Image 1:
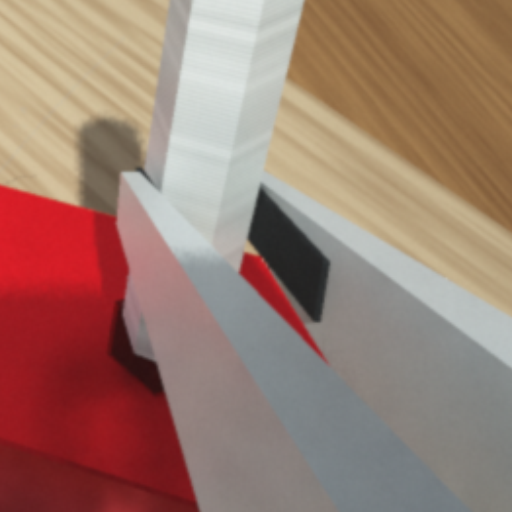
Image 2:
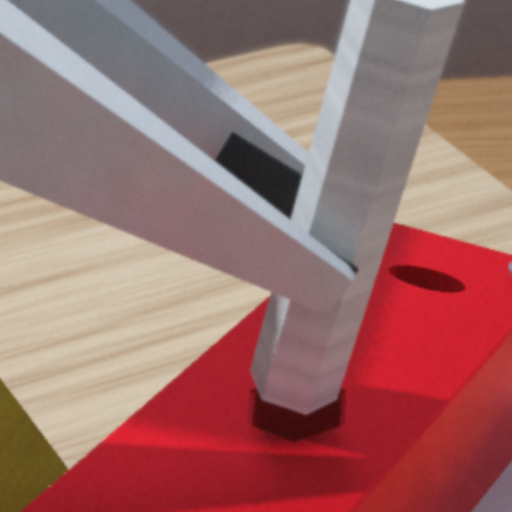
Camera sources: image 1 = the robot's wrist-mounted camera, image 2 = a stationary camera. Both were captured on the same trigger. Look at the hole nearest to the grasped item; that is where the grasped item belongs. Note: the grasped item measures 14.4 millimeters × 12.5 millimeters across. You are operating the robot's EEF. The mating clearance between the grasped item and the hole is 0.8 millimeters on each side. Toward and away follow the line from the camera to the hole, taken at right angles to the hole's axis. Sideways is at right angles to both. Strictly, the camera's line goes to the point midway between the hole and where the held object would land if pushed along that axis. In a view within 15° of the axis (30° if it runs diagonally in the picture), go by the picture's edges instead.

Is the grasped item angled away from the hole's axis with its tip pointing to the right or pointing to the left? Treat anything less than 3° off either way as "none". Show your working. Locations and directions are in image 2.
Tip at [293, 384]
50 mm back along its center line: [376, 102]
If it were straight, that would be at [280, 93]
The difference has a component of 95.6 px to the right
At about 7.3 px/mm, that's 95.6 / 7.3 = 13.1 mm
Its top leans asin(13.1 / 50) = 15° that way, so its tip points to the left
Final answer: left
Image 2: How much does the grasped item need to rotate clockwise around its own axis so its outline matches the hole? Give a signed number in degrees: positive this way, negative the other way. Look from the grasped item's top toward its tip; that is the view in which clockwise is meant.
+19
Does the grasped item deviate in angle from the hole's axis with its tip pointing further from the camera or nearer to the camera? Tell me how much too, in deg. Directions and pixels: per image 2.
1° further
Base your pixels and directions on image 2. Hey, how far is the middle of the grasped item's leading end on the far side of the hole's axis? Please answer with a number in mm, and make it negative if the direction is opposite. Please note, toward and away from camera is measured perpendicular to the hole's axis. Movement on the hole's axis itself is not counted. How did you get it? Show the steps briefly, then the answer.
Image 2: tip at [293, 384], hole at [296, 406]
Image 1: tip at [170, 331], hole at [161, 341]
Let g be the gap along the axis, d the offset away from image 2's camera, and s the offset to the right in image 2
s ≈ -0.4 mm
In image 2 it looks 3.5 mm out along the axis: 0.79 g + 0.61 d = 3.5
In image 1 it looks 2.0 mm out along the axis: 0.49 g - 0.69 d + 0.53 s = 2.0
Solving: g = 4.5 mm, d = 0.0 mm
Final answer: 0.0
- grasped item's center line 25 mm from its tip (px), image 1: [194, 207]
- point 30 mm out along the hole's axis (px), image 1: [217, 242]
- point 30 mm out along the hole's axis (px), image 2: [290, 245]
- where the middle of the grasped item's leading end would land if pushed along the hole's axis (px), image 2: [294, 407]
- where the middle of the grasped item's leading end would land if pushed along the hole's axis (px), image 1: [163, 344]
